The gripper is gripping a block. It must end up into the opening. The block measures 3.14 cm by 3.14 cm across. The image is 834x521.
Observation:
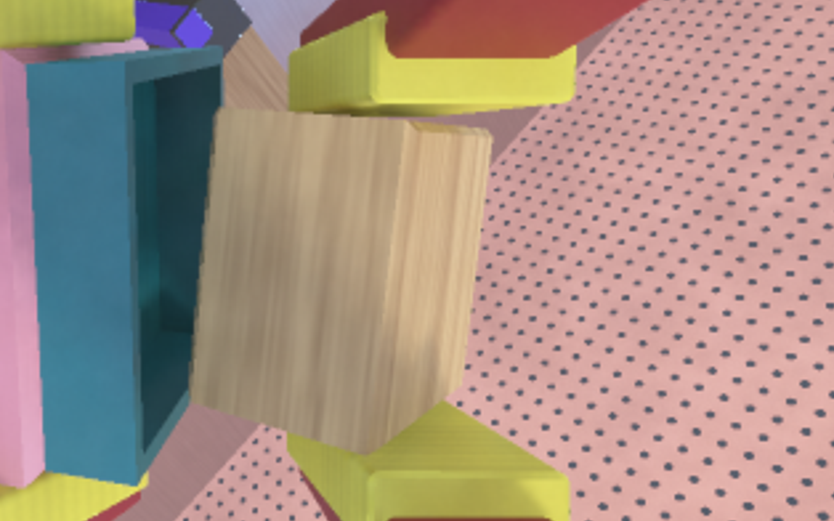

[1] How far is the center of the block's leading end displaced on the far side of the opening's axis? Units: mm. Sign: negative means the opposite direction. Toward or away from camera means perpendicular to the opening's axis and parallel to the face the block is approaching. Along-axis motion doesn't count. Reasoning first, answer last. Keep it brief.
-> Leading end at (260, 244), opening at (186, 234)
Gap along the axis ≈ 7.4 mm
Pushed straight in, it lands at (198, 241)
Its miss has a component of 12.7 px to the far side
Scale that way ≈ 2.05 px/mm
Offset = 12.7 / 2.05 = 6.2 mm
Answer: 6.2
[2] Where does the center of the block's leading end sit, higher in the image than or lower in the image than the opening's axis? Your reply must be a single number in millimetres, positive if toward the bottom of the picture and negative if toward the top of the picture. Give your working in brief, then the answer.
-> Leading end at (260, 244), opening at (186, 234)
Gap along the axis ≈ 7.4 mm
Pushed straight in, it lands at (198, 241)
Its miss has a component of 6.1 px toward the bottom of the picture
Scale that way ≈ 8.39 px/mm
Offset = 6.1 / 8.39 = 0.7 mm
Answer: 0.7
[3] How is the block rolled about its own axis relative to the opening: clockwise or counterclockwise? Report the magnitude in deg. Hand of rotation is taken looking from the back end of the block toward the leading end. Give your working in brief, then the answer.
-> Across its leading end, its midline runs from (248, 365) to (273, 120)
Matched to the opening, that would run from (255, 361) to (266, 120)
So it's rolled about 7° clockwise
Answer: clockwise, 7°
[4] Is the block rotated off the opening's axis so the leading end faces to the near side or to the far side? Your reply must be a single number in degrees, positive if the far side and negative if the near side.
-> 14
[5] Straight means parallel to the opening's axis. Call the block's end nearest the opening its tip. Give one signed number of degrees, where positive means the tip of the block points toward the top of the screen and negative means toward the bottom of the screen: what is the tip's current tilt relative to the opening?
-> 6
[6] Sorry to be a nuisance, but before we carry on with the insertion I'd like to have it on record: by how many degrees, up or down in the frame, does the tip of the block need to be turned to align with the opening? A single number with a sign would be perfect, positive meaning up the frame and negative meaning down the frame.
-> -6°
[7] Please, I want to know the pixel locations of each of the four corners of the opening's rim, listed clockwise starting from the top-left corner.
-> (132, 84), (219, 64), (223, 336), (142, 455)
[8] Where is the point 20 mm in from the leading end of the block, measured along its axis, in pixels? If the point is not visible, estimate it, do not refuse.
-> (438, 274)
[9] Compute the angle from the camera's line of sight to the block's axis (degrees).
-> 66°
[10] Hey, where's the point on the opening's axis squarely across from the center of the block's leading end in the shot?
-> (251, 237)
